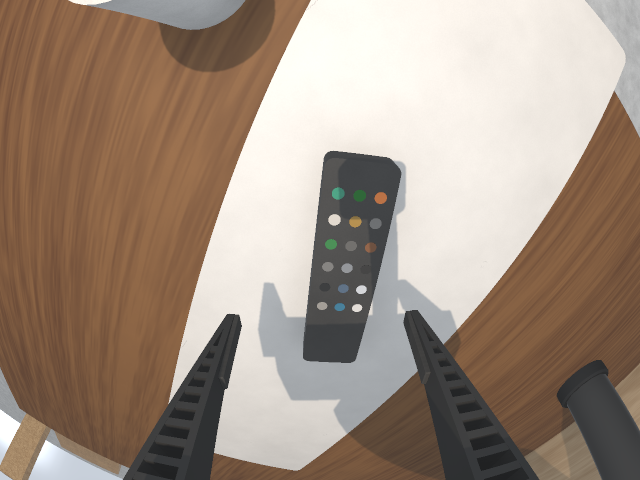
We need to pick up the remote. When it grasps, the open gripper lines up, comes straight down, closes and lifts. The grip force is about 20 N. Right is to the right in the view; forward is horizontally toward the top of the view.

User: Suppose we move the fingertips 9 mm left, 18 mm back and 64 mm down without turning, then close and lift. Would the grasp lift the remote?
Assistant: No.
